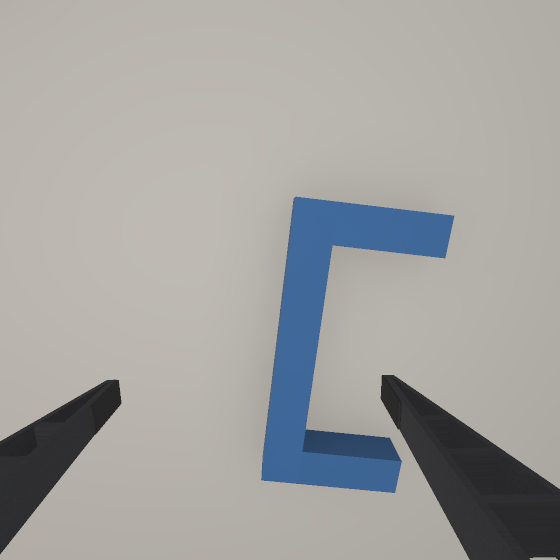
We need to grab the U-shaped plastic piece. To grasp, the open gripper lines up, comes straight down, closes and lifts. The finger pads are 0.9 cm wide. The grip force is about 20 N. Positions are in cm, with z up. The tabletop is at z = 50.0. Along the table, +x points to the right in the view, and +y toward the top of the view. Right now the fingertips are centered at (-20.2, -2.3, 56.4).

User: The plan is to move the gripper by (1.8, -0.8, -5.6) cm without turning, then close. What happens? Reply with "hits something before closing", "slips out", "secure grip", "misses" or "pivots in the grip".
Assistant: secure grip
